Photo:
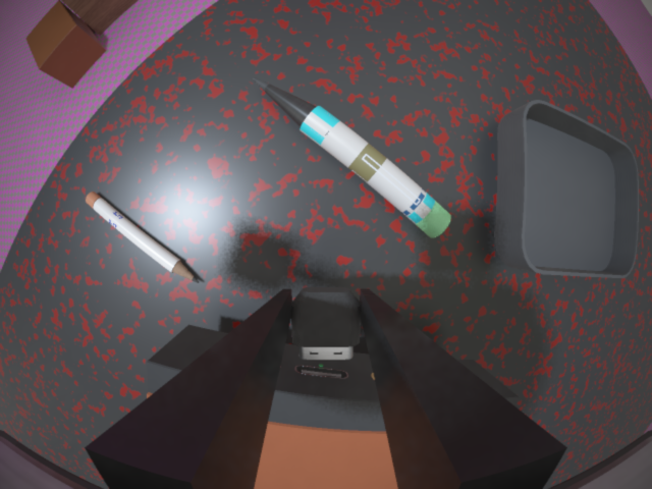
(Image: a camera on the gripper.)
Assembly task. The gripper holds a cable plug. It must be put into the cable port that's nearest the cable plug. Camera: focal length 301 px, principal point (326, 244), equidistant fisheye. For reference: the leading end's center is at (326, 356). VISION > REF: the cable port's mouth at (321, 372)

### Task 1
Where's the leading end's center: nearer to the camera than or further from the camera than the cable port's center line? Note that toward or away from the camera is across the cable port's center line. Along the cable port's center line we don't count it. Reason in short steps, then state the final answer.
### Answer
Leading end at (326, 356), cable port at (321, 372)
Gap along the axis ≈ 10.3 mm
Pushed straight in, it lands at (322, 376)
Its miss has a component of 4.1 px nearer to the camera
Scale that way ≈ 1.0 px/mm
Offset = 4.1 / 1.0 = 4.1 mm
Final answer: nearer
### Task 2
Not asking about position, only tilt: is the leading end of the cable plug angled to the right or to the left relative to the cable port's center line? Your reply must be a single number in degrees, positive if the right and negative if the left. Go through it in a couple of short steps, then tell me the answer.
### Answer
Leading end at (326, 356)
30 mm back along its center line: (326, 290)
If it were straight, that would be at (338, 290)
The difference has a component of 11.7 px to the left
At about 2.46 px/mm, that's 11.7 / 2.46 = 4.8 mm
Its tail end leans asin(4.8 / 30) = 9° that way, so its leading end points to the right
Final answer: 9
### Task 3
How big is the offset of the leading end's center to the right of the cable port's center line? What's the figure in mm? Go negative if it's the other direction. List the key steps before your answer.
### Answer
Leading end at (326, 356), cable port at (321, 372)
Gap along the axis ≈ 10.3 mm
Pushed straight in, it lands at (322, 376)
Its miss has a component of 1.1 px to the right
Scale that way ≈ 2.22 px/mm
Offset = 1.1 / 2.22 = 0.5 mm
Final answer: 0.5
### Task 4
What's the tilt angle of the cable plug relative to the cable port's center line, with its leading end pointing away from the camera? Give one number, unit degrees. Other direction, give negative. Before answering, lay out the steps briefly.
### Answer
If it were straight, the cable plug would be seen about 66° from end-on
It's seen about 60° from end-on
Its tail end leans 66 - 60 = 6° nearer to the camera, so its leading end points further from the camera
Final answer: 6
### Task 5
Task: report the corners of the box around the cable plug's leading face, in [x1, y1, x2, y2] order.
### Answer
[299, 352, 352, 360]
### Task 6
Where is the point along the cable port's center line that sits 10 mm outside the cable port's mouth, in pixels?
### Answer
(325, 352)
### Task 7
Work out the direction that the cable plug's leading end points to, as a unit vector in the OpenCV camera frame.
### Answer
[0.00, 0.99, 0.15]
